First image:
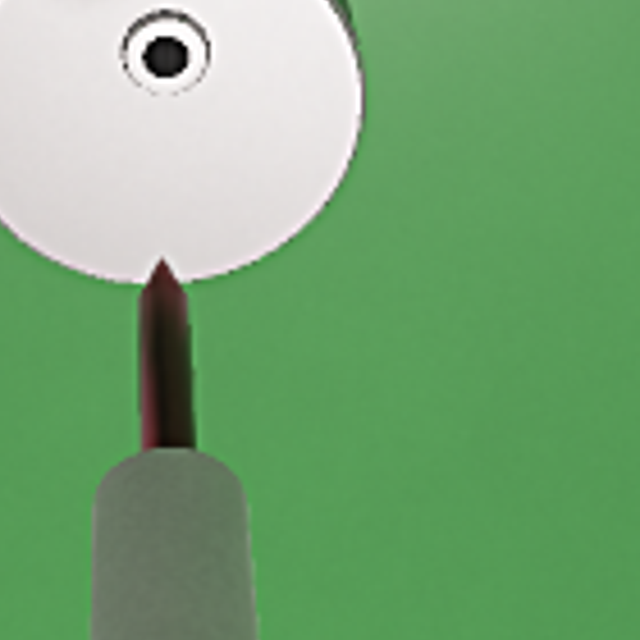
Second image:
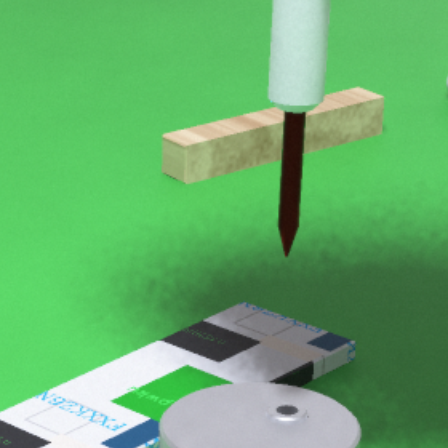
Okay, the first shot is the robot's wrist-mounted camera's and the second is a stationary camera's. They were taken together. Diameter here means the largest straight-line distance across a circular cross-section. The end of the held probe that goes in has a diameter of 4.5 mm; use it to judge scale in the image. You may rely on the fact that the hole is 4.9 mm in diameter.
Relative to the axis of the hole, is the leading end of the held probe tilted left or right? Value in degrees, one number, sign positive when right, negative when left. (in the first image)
1
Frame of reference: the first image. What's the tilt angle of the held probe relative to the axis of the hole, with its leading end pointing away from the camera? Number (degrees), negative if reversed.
2
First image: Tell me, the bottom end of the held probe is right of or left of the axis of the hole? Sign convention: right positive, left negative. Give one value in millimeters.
-2.0
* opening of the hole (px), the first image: (166, 57)
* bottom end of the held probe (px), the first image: (161, 262)
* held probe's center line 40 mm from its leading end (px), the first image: (171, 558)
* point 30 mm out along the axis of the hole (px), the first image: (181, 218)
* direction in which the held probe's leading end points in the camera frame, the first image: [-0.02, -0.63, 0.78]
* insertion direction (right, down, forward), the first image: [-0.05, -0.66, 0.75]
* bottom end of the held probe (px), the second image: (286, 256)
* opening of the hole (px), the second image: (287, 410)
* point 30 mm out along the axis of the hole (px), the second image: (293, 284)
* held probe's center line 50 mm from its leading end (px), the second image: (300, 22)
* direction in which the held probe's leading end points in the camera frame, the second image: [0.00, 0.89, 0.45]
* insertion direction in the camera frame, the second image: [0.01, 0.87, 0.49]
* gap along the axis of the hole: 36.0 mm
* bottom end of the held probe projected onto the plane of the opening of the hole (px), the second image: (279, 407)
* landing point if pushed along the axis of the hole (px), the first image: (146, 62)
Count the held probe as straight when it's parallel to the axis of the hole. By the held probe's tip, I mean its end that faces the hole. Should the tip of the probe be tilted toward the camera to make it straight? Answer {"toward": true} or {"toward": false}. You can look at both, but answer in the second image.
{"toward": false}
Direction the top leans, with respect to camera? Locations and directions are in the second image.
Away from the camera.
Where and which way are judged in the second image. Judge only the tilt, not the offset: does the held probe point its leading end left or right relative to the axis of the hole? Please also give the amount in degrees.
left, 1°
